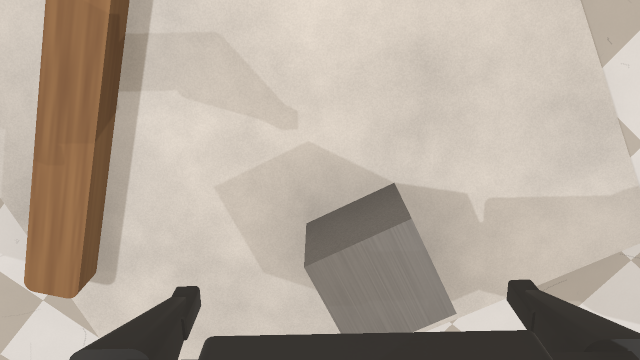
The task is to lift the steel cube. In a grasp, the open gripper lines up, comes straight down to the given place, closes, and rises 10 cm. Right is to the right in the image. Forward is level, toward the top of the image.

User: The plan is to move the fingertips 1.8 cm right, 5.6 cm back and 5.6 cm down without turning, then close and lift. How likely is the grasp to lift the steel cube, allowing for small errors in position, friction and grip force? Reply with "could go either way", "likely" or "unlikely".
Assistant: unlikely
